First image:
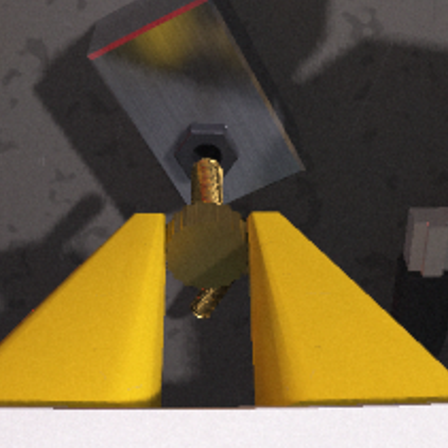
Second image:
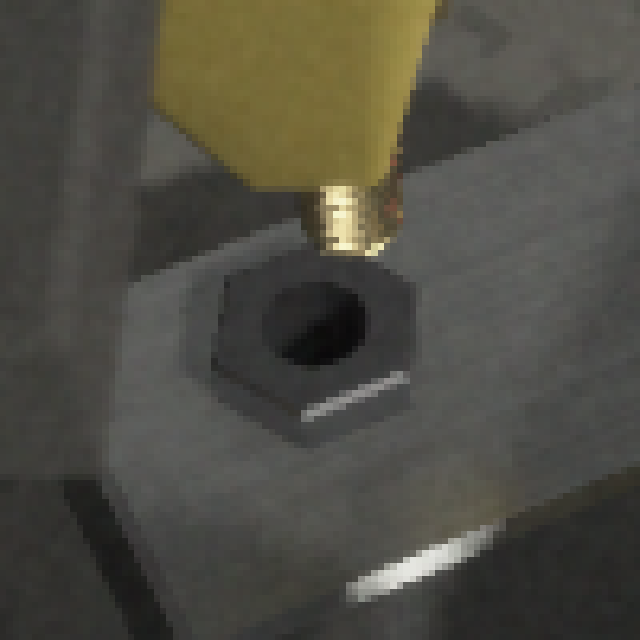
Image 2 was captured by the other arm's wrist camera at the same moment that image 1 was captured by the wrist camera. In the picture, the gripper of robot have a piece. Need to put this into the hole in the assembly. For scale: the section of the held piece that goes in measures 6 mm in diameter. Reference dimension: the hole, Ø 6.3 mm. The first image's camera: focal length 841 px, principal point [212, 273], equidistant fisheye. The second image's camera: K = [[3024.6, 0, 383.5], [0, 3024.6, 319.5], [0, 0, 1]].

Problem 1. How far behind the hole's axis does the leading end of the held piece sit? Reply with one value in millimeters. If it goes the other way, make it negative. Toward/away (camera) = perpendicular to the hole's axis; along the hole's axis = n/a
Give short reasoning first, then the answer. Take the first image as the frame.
The first image: tip at [206, 171], hole at [206, 156]
The second image: tip at [352, 218], hole at [315, 323]
Let g be the gap along the axis, d the offset away from the first image's camera, and s the offset to the right in the first image
s ≈ 0.0 mm
In the first image it looks 2.8 mm out along the axis: 0.51 g + 0.86 d = 2.8
In the second image it looks 2.7 mm across the axis (right is positive): -0.99 d - 0.16 s = 2.7
Solving: g = 10.1 mm, d = -2.7 mm
So: -2.7

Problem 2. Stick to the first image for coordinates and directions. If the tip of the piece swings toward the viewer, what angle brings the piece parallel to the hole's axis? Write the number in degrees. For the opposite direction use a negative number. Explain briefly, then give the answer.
If it were straight, the piece would be seen about 32° from end-on
It's seen about 32° from end-on
Its back end leans 32 - 32 = 0°
So: 0
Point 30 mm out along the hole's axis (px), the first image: [207, 246]
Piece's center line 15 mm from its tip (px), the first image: [206, 216]
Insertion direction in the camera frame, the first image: [-0.01, -0.63, 0.78]
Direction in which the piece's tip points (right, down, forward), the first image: [-0.01, -0.63, 0.78]
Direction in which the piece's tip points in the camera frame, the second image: [0.05, 0.59, 0.80]
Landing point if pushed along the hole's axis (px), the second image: [361, 323]
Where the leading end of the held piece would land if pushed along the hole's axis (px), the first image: [206, 145]

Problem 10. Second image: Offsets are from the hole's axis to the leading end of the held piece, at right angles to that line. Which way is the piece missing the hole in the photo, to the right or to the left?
It's missing it to the right.

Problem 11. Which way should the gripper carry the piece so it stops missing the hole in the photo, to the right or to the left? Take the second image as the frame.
It should carry it to the left.
